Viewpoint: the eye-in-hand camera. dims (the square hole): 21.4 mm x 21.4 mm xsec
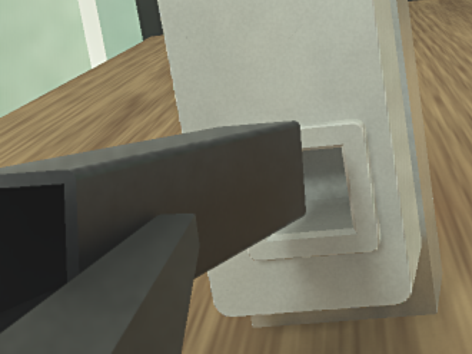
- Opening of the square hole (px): (304, 193)
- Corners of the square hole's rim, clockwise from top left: (255, 156), (340, 148), (352, 230), (269, 237)
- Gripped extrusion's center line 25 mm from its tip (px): (187, 196)
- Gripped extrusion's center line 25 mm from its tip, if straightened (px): (205, 230)
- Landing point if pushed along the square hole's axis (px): (291, 135)
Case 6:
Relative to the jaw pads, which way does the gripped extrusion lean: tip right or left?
Right
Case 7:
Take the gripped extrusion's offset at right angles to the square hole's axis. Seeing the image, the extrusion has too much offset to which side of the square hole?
The left
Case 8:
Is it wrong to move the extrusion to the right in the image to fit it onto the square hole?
No
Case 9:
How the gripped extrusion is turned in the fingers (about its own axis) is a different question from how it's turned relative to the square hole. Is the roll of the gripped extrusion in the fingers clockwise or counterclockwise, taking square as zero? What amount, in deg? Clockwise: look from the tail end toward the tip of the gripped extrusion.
4 degrees counterclockwise
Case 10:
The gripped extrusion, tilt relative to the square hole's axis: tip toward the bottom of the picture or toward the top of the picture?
Down
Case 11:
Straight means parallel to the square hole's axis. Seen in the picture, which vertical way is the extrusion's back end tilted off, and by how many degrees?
Up, 13°
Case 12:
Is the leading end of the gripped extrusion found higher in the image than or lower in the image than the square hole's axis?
Higher
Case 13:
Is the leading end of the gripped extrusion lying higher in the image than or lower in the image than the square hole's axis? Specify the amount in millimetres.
15.1 mm higher
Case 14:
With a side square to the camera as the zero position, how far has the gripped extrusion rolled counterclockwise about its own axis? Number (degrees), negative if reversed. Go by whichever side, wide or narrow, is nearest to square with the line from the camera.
-14
